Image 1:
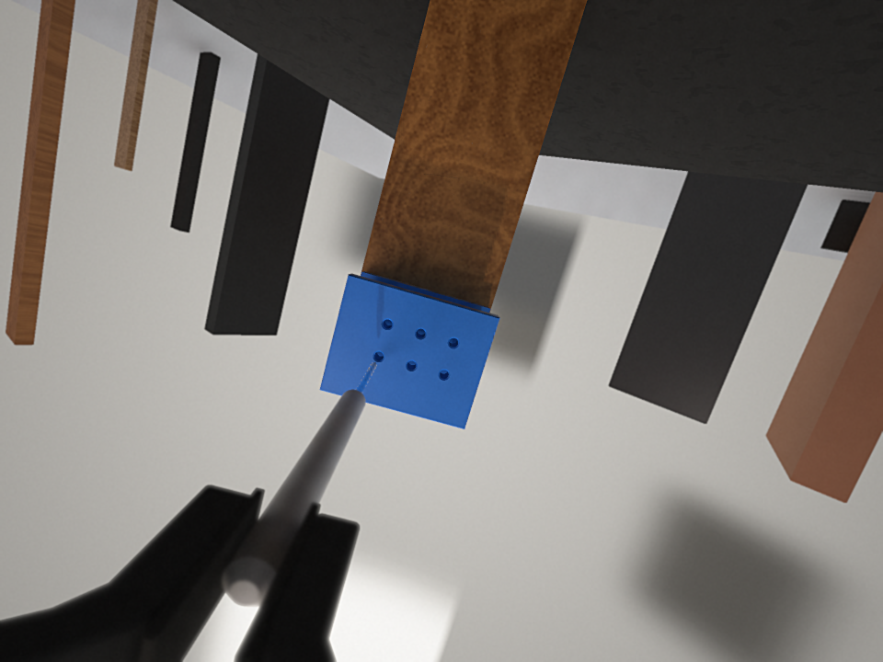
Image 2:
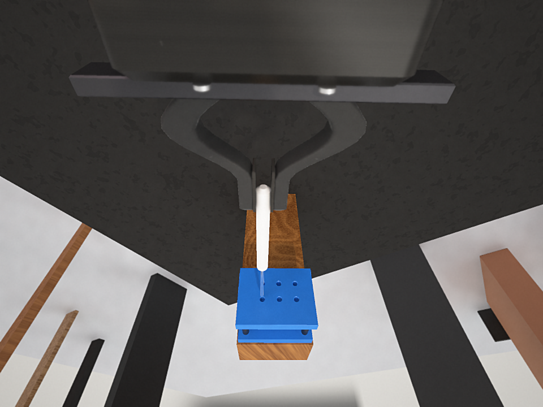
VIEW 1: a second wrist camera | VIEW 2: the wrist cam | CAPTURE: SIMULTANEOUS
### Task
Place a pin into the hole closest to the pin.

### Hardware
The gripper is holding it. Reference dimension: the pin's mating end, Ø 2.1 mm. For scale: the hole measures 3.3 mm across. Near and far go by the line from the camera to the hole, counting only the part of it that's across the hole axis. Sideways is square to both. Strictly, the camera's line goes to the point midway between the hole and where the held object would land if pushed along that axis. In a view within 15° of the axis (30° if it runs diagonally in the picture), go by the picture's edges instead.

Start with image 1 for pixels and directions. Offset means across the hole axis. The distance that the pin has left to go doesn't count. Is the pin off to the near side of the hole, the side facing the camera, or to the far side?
far

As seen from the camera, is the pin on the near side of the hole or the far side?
far

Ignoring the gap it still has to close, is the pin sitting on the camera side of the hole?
No
